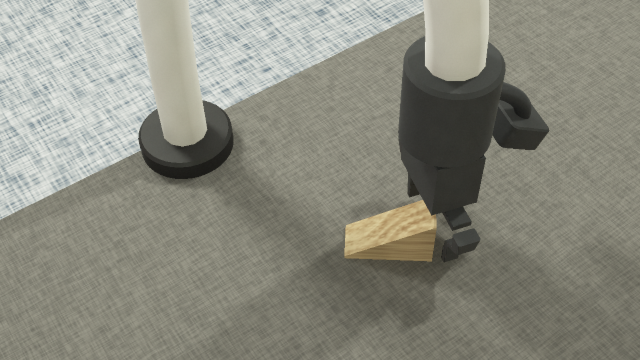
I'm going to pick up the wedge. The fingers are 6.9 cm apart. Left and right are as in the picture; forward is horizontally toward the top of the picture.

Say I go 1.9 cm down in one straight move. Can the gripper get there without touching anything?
No
